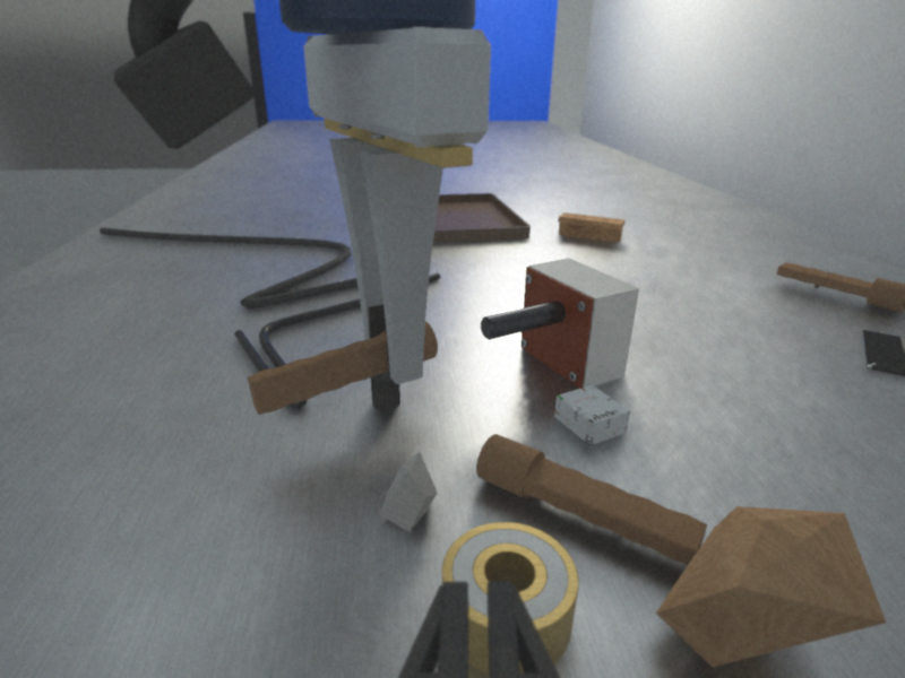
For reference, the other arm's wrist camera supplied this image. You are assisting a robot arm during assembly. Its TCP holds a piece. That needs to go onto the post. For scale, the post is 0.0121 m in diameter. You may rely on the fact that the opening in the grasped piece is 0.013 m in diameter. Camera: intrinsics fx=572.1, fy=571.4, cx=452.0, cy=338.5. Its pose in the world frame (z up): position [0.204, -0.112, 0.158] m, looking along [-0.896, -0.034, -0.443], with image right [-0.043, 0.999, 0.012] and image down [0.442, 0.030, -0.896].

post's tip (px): (485, 328)

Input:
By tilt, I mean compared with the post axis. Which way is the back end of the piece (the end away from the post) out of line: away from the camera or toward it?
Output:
Toward it

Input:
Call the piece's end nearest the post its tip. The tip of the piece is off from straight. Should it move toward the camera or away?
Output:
toward

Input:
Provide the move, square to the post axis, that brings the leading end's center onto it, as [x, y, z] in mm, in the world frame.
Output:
[4.9, 3.0, 1.4]
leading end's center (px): (427, 338)
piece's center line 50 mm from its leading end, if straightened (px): (327, 362)
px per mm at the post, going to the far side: 1.0
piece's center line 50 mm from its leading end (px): (330, 370)

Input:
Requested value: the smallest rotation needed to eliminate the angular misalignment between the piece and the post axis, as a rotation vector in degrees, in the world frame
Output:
[-3, -2, -4]
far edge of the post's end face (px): (480, 329)

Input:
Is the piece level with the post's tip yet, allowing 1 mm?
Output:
no
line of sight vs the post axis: 60.4°
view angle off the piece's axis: 64.4°

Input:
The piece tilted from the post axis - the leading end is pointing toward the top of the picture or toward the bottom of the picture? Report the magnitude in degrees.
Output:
up, 4.6°

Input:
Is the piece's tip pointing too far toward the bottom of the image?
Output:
No

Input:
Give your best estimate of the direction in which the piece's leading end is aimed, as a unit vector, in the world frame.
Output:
[-0.58, 0.81, 0.05]

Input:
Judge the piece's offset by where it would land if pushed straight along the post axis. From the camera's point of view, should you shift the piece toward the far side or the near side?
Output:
The near side
